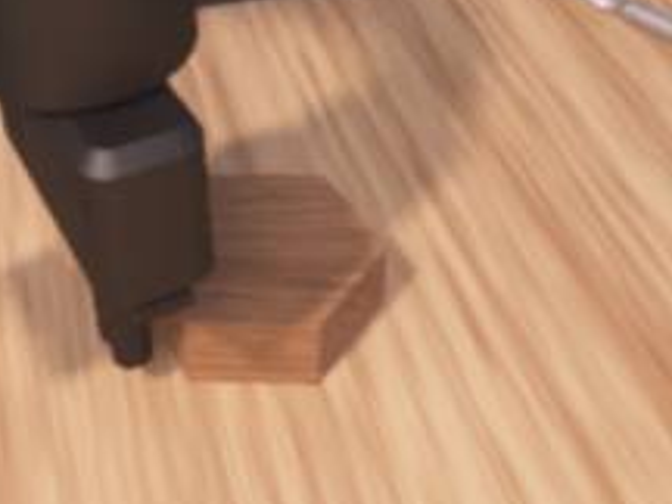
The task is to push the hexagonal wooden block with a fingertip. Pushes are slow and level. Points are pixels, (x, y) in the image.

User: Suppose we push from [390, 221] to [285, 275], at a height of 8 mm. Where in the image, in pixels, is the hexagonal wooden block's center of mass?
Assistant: [259, 274]

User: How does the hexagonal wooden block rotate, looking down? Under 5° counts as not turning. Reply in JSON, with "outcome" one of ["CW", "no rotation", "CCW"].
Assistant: {"outcome": "no rotation"}
